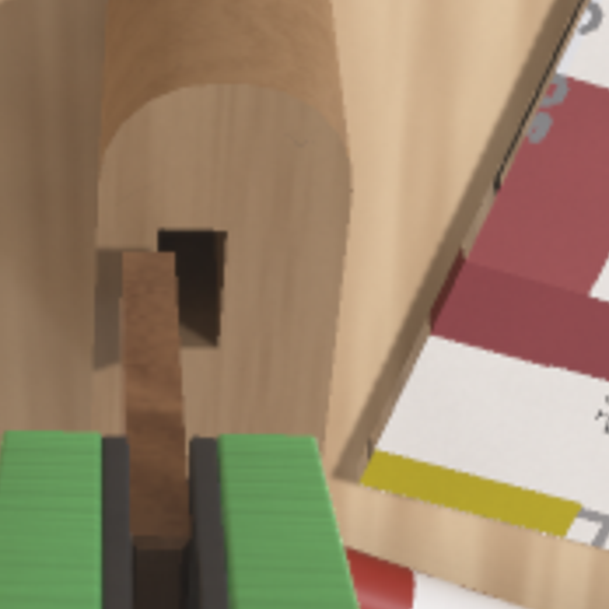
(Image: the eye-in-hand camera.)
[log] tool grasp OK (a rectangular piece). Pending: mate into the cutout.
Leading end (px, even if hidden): (146, 303)
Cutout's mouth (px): (189, 289)
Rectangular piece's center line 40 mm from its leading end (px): (156, 565)
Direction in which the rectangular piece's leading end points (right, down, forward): [0.00, -0.58, 0.81]
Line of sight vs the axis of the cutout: 33 degrees
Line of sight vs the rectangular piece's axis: 29 degrees
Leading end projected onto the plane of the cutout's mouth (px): (146, 291)
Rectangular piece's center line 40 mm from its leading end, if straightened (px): (142, 599)

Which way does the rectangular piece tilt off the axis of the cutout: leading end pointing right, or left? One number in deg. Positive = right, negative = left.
-1

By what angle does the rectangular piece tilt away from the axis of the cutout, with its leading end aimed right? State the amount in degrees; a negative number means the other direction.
-1

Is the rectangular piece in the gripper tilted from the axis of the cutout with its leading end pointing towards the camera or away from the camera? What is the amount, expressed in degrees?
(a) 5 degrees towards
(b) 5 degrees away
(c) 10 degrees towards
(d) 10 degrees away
b

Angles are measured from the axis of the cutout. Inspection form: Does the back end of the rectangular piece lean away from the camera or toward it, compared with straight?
The back end leans 5° toward the camera.

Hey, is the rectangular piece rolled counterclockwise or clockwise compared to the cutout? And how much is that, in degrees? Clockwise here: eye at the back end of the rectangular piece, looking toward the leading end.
Counterclockwise, 1 degree

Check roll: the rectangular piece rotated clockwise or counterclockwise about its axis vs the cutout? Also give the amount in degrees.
Counterclockwise, 1 degree

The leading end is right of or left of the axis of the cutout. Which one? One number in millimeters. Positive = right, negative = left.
-3.7

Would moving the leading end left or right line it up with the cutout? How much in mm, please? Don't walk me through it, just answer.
Right, 3.7 mm

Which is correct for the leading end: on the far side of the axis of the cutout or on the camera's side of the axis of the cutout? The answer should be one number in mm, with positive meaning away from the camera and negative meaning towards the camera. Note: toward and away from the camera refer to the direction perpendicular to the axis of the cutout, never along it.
0.2
